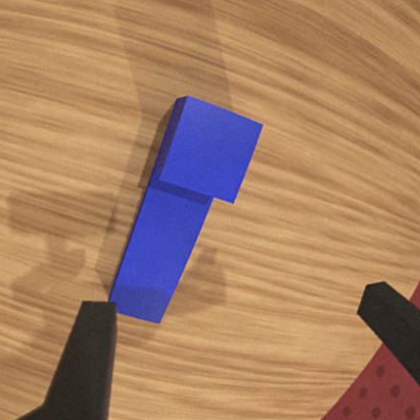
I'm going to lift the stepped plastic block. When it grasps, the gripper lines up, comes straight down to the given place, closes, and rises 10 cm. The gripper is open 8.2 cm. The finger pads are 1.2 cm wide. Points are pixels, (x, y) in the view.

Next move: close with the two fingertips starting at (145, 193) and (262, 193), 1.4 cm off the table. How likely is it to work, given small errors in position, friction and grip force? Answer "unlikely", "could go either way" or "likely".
could go either way
